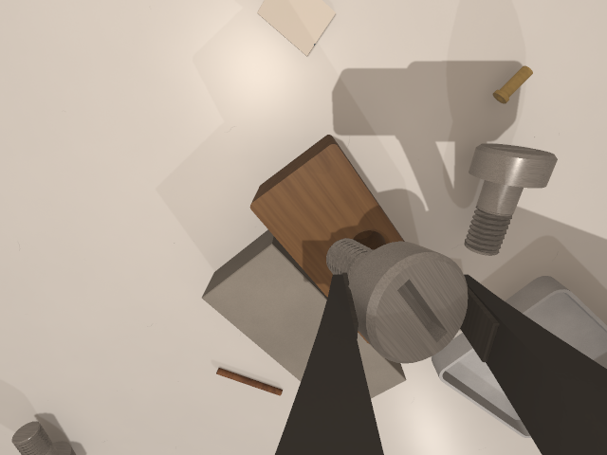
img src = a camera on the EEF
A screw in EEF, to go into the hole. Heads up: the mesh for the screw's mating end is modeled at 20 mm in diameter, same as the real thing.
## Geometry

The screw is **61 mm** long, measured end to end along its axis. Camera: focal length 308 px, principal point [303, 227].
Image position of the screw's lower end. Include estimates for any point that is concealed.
[343, 257]

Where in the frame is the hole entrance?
[368, 248]

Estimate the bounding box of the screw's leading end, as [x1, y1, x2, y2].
[326, 239, 360, 274]

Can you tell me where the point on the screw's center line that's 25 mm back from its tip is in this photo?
[368, 273]

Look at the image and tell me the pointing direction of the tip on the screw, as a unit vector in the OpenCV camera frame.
[-0.29, -0.19, 0.94]

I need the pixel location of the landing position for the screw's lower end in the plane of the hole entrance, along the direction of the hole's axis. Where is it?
[339, 238]

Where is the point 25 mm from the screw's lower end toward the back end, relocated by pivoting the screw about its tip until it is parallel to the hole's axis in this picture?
[350, 286]

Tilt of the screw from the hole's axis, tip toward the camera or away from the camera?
Away

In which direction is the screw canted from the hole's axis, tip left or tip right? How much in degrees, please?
Left, 20.4°

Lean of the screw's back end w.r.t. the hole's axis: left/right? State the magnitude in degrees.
Right, 20.4°

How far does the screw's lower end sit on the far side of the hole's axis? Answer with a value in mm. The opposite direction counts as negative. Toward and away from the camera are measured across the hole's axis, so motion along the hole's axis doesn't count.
-11.0

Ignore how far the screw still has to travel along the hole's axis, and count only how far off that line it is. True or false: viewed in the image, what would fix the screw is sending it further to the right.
True

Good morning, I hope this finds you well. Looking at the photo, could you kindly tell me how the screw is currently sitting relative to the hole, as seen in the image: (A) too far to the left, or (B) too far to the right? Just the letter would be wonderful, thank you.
A
